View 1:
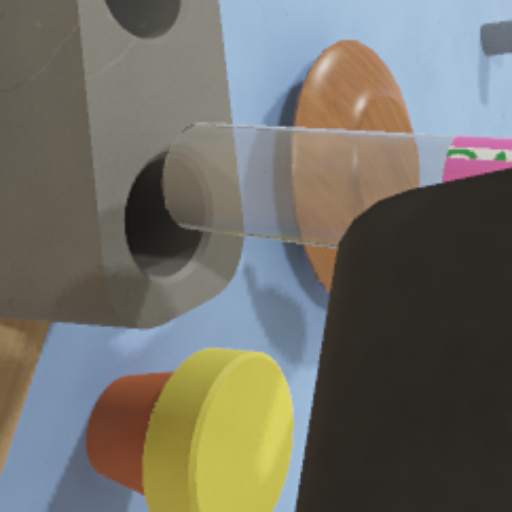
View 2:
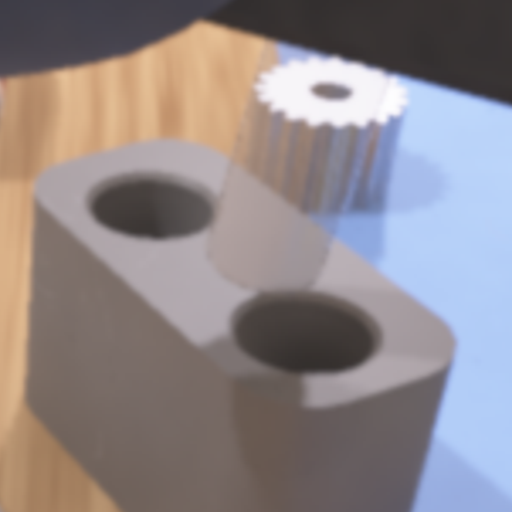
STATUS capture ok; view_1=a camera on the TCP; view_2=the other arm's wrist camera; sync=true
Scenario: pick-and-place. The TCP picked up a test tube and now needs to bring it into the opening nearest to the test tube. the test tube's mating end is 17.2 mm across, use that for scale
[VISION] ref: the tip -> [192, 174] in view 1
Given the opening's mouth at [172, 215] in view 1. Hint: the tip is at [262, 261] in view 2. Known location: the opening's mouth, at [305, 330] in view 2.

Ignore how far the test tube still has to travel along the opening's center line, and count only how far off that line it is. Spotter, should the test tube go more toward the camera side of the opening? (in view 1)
No
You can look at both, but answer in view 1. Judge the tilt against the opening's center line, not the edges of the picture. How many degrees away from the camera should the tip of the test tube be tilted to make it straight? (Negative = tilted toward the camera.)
5°
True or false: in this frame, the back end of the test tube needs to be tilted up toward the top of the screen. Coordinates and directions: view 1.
True
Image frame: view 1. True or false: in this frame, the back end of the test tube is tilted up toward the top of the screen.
False
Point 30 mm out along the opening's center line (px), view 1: [319, 213]
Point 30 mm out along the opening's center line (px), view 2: [340, 144]
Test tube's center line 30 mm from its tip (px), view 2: [322, 76]
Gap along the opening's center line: 8.8 mm
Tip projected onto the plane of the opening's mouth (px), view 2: [253, 312]
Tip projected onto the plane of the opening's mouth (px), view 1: [152, 176]
